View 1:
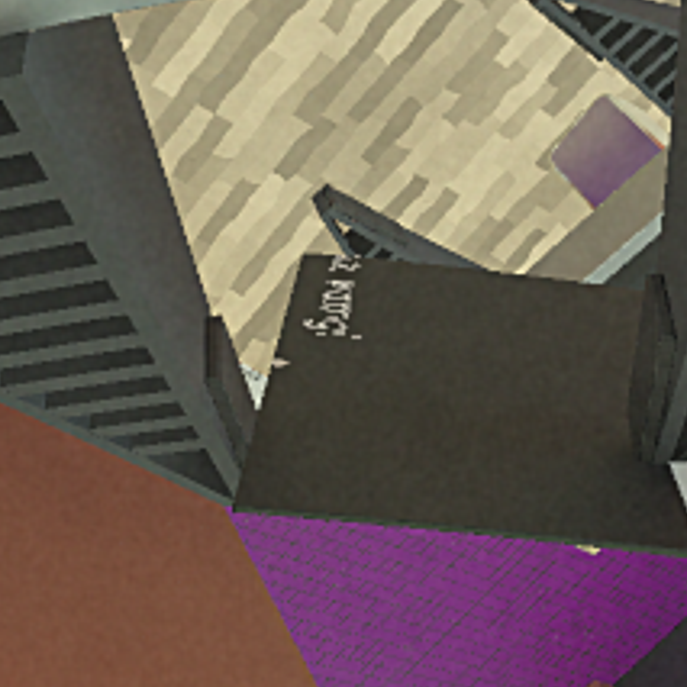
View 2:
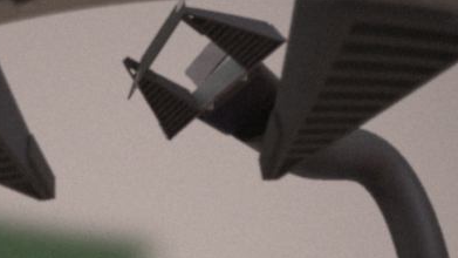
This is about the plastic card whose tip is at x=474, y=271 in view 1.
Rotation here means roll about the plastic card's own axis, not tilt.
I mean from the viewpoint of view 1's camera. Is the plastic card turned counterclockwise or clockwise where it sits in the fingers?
clockwise

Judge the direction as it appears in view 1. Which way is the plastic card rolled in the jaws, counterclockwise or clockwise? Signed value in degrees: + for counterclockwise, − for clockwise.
-11.8

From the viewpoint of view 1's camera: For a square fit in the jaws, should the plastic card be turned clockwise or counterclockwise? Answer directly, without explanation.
counterclockwise

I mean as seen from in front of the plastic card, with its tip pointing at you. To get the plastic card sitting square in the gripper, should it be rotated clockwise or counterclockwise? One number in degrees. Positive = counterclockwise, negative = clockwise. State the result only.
-11.8
